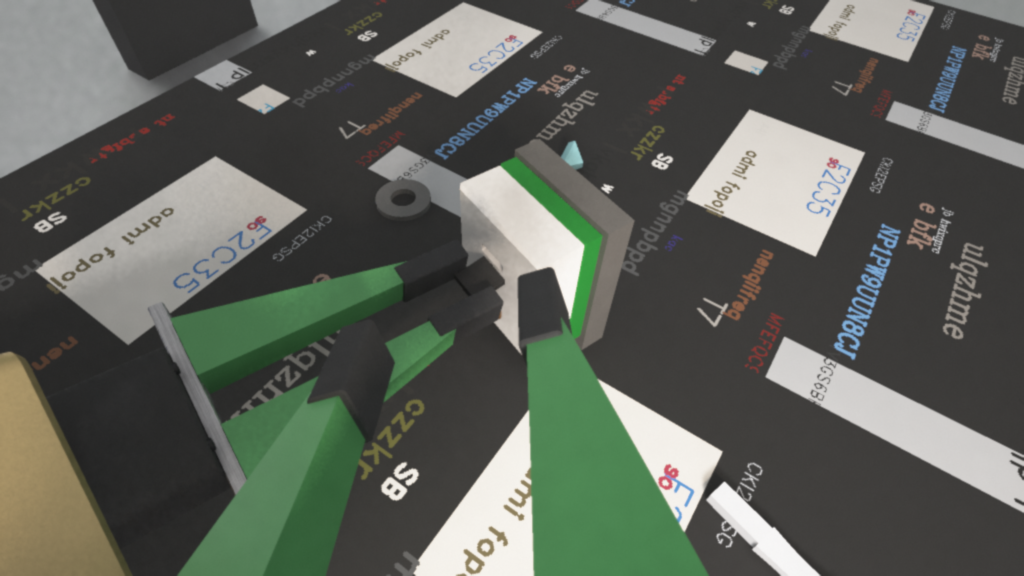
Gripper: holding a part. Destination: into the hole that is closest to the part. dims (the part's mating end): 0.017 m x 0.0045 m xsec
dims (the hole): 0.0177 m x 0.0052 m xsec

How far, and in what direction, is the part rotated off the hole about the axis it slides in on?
10 degrees clockwise
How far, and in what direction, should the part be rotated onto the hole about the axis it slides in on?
10 degrees counterclockwise
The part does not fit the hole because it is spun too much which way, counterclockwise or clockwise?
clockwise
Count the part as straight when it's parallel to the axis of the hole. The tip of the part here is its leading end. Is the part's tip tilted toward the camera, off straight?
Yes.
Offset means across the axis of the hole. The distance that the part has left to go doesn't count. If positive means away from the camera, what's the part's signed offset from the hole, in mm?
+2 mm
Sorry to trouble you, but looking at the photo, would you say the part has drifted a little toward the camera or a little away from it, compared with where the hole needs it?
away
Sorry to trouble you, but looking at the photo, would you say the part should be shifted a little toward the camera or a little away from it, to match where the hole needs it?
toward
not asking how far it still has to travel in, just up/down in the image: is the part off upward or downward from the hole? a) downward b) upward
a
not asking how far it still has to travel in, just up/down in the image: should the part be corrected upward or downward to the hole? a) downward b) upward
b
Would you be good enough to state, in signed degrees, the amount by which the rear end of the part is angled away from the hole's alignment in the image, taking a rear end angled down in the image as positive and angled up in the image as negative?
+6°
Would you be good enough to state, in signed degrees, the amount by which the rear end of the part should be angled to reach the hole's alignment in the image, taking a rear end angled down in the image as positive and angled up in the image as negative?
-6°
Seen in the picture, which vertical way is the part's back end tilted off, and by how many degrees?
Down, 6°
